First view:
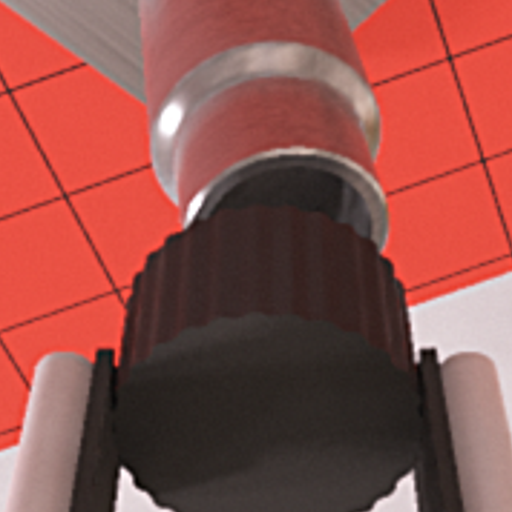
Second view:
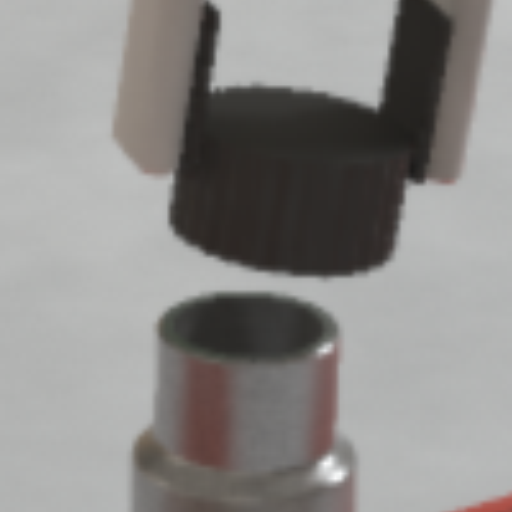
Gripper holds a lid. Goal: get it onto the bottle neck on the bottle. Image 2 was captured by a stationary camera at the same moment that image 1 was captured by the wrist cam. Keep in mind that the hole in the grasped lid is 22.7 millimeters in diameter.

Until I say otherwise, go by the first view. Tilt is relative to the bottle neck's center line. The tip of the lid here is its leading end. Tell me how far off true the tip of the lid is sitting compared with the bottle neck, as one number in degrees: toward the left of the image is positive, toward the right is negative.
-7°

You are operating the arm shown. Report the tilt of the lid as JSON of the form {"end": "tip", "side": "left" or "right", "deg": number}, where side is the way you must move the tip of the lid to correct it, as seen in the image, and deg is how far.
{"end": "tip", "side": "left", "deg": 7}

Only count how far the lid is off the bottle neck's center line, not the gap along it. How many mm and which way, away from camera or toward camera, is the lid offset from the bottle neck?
0.6 mm toward the camera.
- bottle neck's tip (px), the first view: (287, 236)
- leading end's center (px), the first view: (267, 316)
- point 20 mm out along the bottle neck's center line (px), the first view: (319, 382)
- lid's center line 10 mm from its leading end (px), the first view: (267, 398)
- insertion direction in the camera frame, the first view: [-0.13, -0.44, 0.89]
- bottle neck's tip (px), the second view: (248, 325)
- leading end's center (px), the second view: (280, 234)
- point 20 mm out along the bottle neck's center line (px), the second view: (253, 168)
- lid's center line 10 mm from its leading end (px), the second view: (294, 154)
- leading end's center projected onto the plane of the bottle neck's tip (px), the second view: (277, 323)
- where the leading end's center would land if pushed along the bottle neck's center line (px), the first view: (253, 238)

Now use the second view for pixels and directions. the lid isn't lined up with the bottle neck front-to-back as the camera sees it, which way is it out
back, away from the camera

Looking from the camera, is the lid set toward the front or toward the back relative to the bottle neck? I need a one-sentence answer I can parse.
It is set toward the back.

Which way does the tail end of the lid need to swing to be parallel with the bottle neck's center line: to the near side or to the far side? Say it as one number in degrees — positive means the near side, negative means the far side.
2
